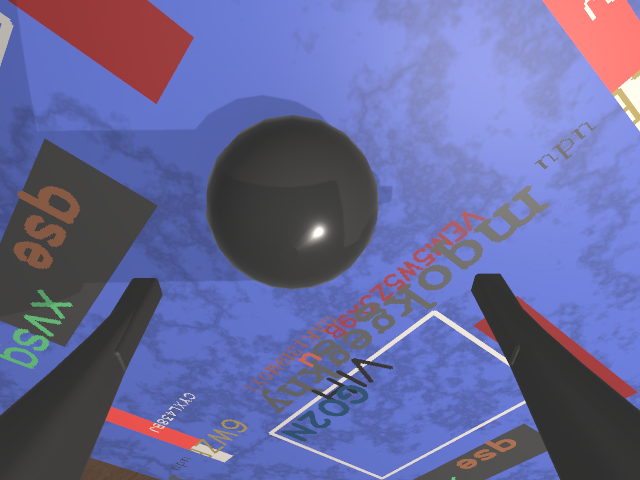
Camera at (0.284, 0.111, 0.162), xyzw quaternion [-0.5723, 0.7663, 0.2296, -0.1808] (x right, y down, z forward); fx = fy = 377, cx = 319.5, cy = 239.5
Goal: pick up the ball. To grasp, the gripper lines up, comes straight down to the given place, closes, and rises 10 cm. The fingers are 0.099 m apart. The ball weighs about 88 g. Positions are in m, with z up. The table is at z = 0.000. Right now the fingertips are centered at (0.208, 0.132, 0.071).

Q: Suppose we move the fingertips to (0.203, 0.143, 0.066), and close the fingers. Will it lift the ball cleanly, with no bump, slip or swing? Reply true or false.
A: false

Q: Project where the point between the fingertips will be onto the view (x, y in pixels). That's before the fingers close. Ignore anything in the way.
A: (291, 293)
